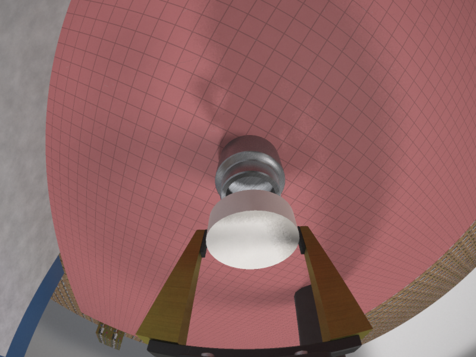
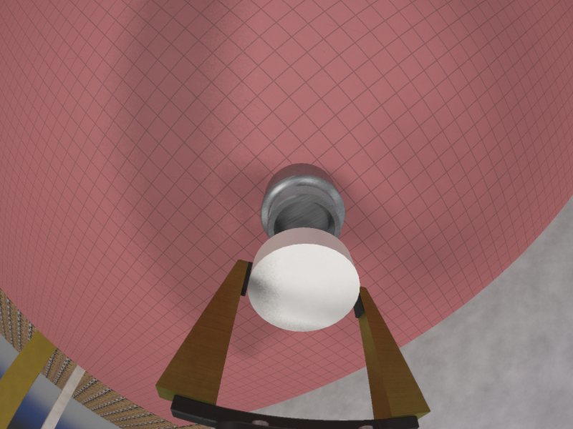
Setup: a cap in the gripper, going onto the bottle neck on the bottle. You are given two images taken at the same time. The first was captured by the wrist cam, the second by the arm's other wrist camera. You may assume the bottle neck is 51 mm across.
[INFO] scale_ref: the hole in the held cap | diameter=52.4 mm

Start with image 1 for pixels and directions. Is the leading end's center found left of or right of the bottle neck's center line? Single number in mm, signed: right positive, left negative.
0.2

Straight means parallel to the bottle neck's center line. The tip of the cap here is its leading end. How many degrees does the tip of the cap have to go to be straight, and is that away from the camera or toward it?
2°, away from the camera

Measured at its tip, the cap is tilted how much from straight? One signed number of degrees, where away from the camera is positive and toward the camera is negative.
-2°

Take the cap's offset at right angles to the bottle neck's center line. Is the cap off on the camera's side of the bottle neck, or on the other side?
the camera's side

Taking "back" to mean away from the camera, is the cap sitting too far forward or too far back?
too far forward

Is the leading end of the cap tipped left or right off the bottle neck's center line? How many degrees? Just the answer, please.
Left, 1 degree
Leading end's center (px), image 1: (251, 223)
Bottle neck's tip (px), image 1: (250, 198)
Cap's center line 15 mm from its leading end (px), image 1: (252, 240)
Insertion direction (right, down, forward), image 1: [0.03, -0.52, 0.85]
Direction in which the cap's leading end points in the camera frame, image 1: [0.01, -0.56, 0.83]
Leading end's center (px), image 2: (303, 273)
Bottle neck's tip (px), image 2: (304, 229)
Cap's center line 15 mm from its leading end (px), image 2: (303, 289)
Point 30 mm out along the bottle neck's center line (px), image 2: (307, 253)
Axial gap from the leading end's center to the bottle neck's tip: 38.8 mm
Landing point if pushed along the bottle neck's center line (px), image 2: (300, 239)
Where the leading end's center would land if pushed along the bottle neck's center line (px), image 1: (250, 190)
